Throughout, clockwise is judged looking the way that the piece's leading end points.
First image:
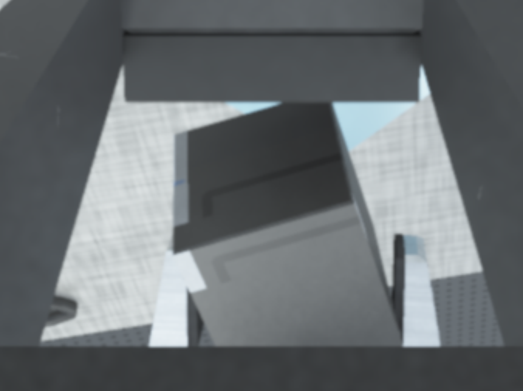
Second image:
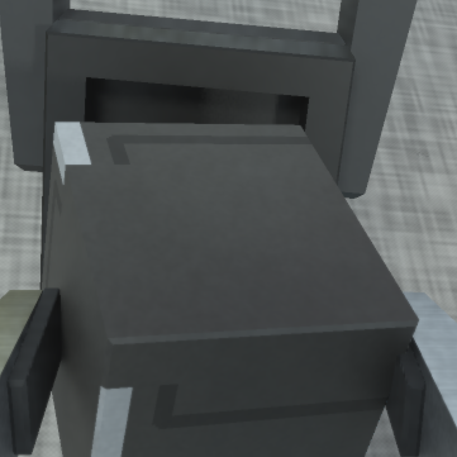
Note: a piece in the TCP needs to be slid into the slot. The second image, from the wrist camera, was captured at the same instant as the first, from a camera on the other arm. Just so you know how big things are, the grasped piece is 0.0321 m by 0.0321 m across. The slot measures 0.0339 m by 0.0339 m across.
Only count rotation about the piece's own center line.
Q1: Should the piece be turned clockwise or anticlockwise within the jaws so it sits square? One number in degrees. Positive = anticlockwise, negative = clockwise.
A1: 10
